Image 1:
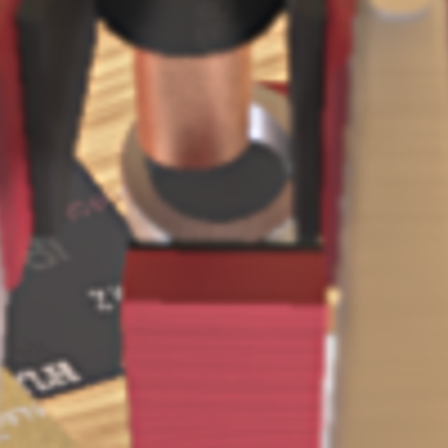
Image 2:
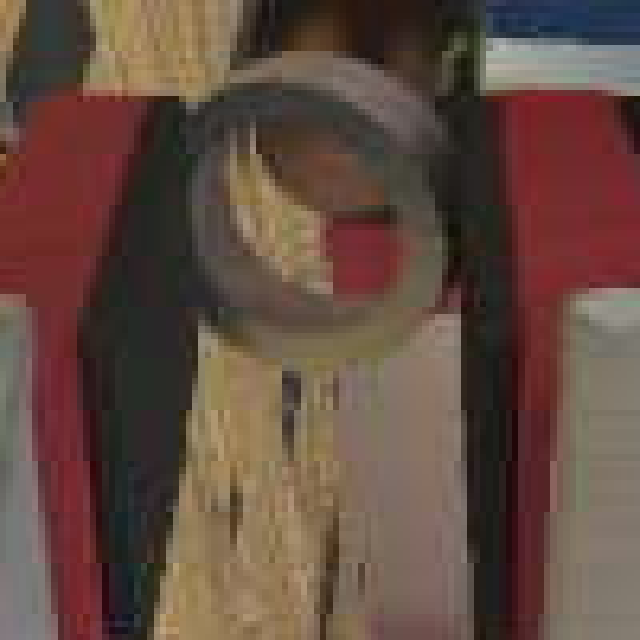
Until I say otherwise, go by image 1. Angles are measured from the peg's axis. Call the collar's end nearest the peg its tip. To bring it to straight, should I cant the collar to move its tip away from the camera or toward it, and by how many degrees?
Tip away from the camera, 15.3°
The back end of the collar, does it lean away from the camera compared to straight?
Yes
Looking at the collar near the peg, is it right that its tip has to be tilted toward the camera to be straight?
No
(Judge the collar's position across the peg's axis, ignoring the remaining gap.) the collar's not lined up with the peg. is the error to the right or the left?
to the right
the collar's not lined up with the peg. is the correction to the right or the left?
to the left
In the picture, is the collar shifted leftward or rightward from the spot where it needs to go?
It's shifted rightward.
